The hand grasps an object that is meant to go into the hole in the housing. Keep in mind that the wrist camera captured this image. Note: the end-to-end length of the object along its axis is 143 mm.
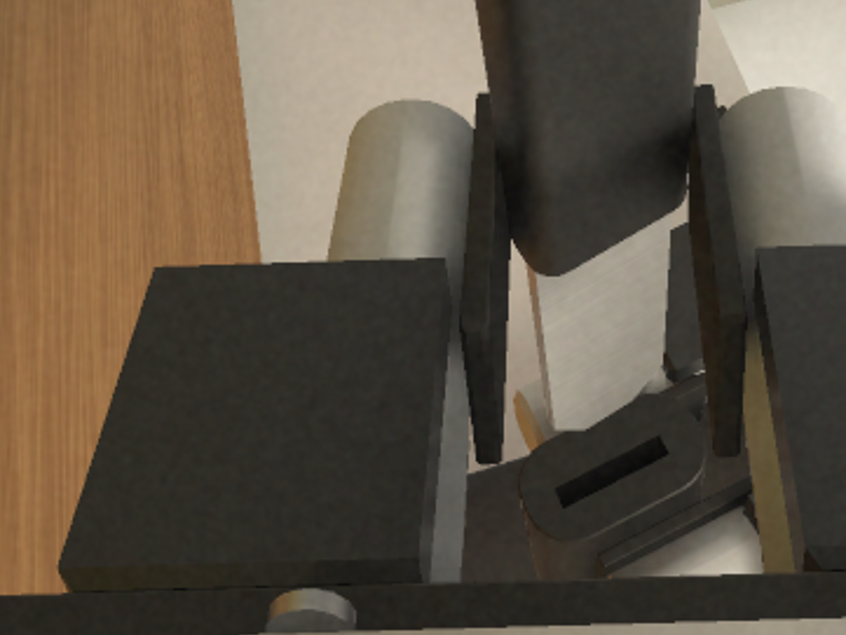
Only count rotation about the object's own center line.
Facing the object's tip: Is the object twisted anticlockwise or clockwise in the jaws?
Clockwise
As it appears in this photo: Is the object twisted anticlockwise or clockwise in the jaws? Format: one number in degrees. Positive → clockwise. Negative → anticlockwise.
-31
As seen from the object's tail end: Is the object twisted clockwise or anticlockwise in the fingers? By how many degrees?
Anticlockwise, 31°
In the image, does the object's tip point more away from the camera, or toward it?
Away
